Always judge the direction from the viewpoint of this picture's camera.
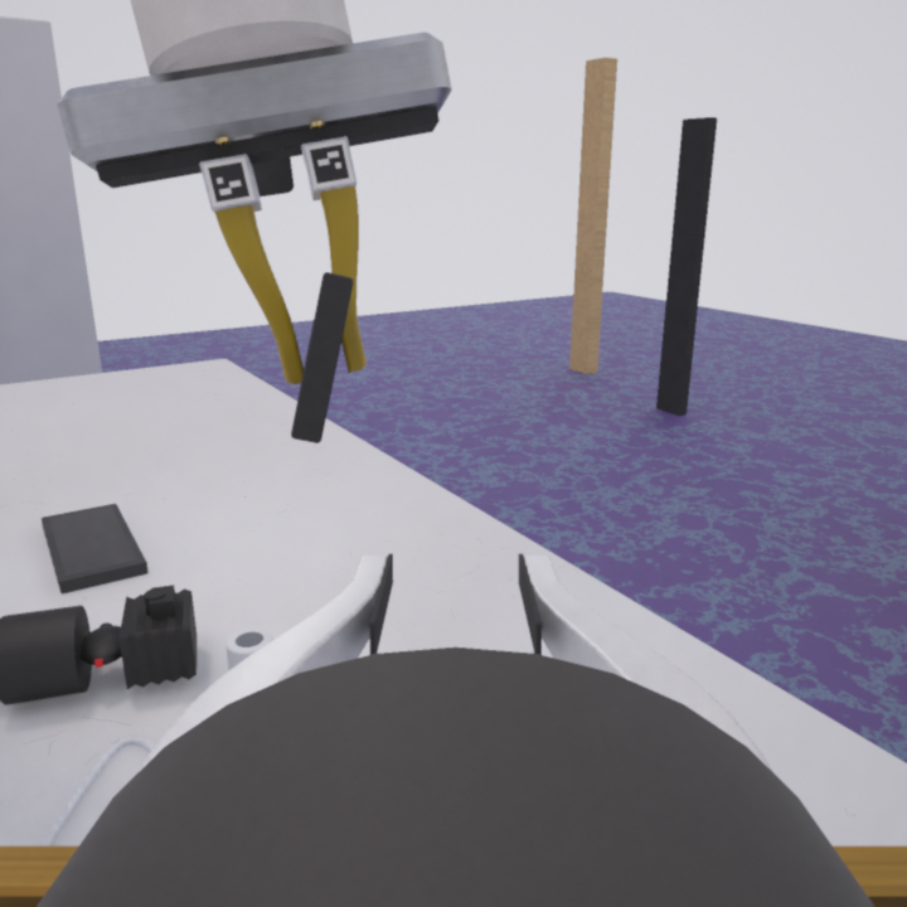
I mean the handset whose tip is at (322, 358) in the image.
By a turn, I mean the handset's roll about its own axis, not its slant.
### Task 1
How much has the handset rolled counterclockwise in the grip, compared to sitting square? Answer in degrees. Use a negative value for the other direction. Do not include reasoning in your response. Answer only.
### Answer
-24
